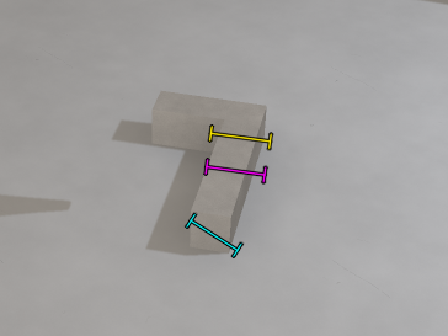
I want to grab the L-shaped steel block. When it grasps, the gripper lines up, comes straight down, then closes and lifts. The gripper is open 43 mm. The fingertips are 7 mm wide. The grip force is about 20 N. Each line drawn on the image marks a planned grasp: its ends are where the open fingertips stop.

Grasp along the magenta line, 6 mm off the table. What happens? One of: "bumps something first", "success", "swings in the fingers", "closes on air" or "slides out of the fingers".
success
